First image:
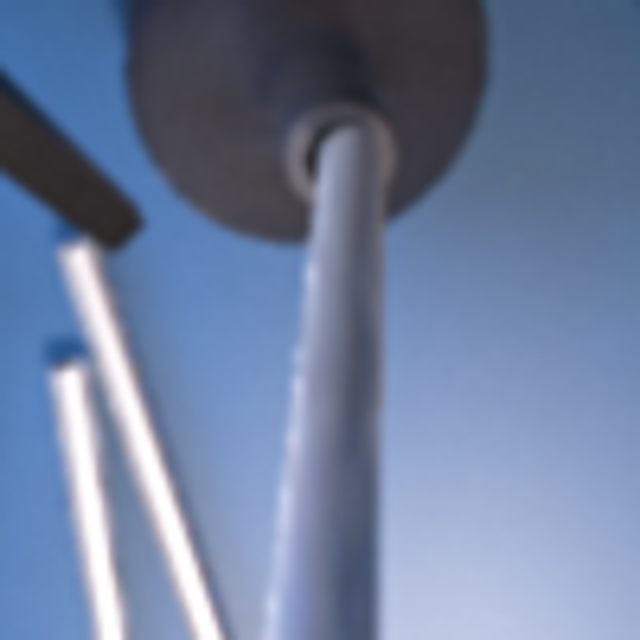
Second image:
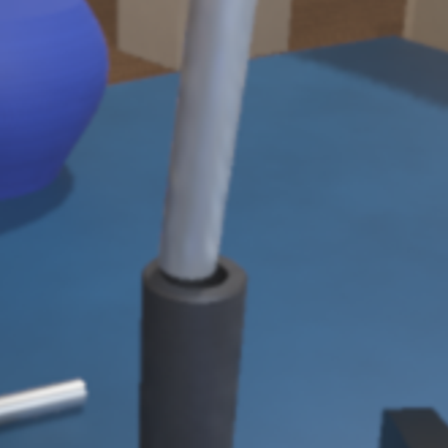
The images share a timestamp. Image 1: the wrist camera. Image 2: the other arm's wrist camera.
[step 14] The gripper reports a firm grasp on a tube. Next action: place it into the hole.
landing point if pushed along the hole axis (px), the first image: [351, 156]
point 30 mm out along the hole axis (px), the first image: [365, 225]

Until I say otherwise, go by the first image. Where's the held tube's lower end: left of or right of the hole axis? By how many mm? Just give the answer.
1.2 mm right
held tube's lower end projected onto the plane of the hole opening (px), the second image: [186, 270]

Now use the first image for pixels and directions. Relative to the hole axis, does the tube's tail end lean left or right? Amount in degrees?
6° left
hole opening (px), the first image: [340, 159]
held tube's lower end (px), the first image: [352, 158]
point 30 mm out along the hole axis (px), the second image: [206, 36]
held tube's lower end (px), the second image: [186, 263]
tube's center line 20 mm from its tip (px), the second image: [207, 115]
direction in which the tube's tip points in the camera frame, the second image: [-0.11, 0.83, 0.55]
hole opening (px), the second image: [194, 273]
